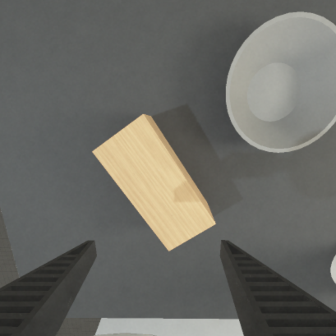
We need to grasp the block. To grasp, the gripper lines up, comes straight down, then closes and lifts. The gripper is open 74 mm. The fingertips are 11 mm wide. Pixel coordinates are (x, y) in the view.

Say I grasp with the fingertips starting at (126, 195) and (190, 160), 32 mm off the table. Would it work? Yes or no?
Yes
